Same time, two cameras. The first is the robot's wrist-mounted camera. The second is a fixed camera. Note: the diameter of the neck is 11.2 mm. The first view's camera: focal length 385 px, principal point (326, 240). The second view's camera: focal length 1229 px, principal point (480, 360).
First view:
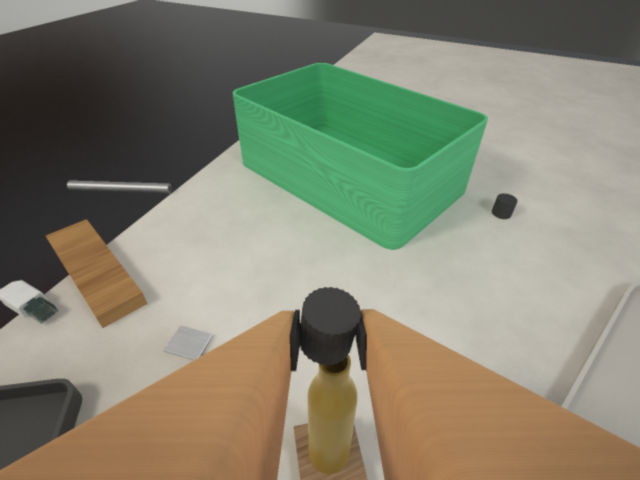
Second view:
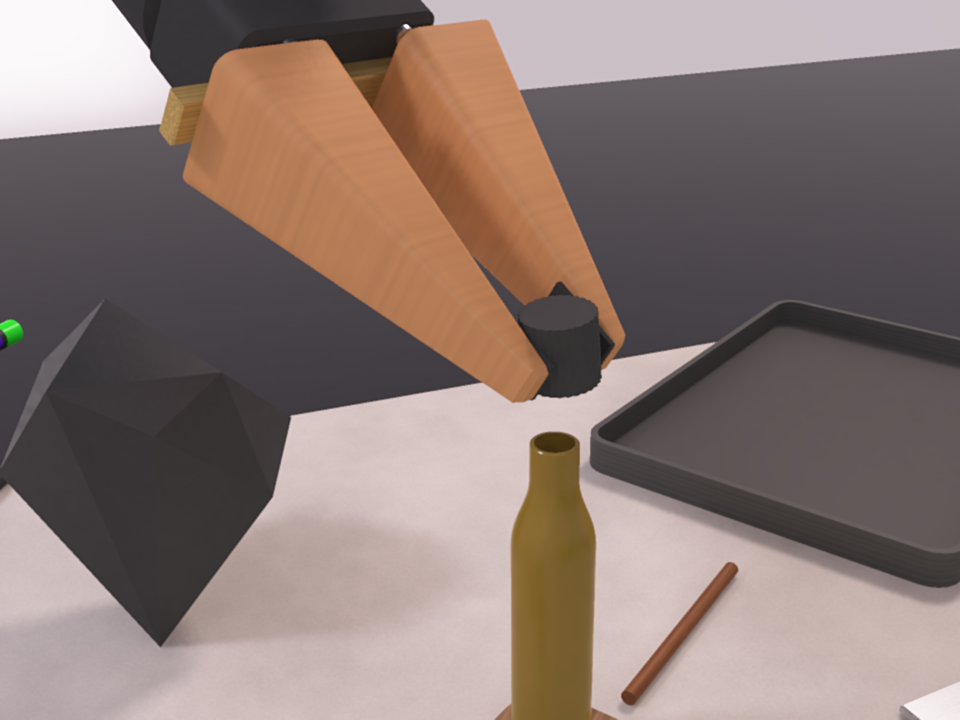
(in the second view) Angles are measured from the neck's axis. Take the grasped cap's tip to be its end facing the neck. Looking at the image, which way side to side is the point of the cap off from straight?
Right
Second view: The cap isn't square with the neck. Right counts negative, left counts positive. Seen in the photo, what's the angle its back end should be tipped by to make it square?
-4°
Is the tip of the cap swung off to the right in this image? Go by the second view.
Yes.
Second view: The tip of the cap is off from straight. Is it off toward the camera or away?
away
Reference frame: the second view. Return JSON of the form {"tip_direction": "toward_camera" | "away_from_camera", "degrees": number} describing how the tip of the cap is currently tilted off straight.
{"tip_direction": "away_from_camera", "degrees": 4}
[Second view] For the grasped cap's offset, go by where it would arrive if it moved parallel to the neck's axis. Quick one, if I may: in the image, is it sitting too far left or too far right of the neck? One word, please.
right
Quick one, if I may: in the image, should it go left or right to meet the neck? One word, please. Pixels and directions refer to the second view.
left
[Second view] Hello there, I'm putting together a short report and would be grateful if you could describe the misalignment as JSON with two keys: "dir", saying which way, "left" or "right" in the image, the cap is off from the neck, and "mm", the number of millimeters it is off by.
{"dir": "right", "mm": 2}
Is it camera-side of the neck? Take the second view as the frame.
No.
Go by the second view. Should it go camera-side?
Yes.
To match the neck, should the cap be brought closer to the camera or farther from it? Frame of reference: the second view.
Closer
